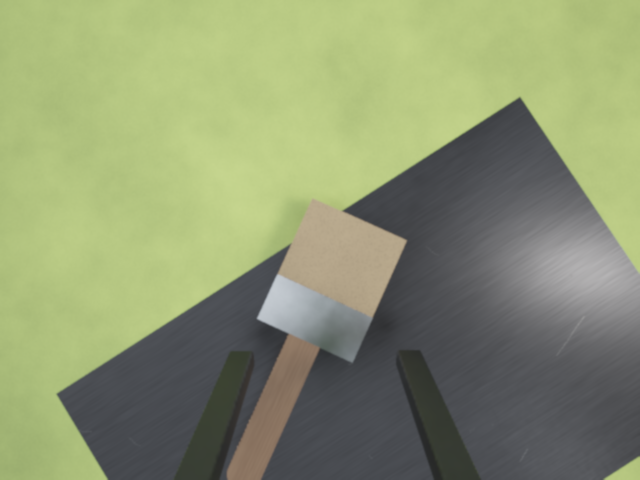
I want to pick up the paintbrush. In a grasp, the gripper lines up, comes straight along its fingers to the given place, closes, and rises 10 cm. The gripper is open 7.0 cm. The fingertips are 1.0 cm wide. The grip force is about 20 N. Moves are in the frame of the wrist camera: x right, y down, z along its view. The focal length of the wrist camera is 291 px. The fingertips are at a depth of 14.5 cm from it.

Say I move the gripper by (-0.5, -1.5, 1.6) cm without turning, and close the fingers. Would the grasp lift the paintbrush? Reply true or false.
true
